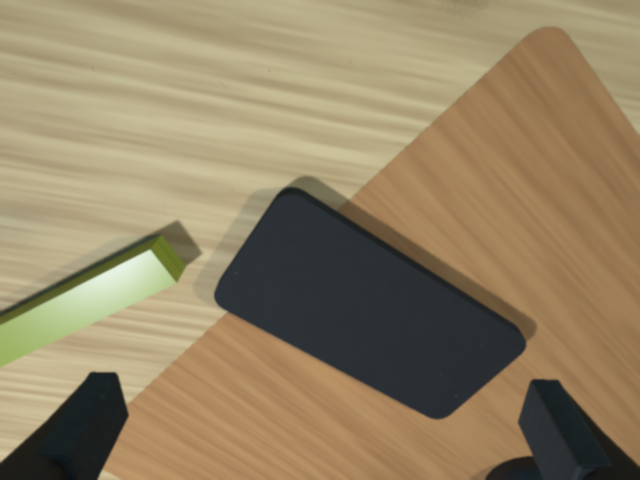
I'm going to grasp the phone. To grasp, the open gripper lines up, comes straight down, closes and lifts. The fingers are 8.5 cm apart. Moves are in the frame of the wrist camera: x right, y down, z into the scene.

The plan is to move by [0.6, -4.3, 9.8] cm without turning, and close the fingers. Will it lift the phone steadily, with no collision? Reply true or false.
false

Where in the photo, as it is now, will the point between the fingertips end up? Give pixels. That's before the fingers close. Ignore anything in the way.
[335, 218]

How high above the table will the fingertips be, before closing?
1.6 cm
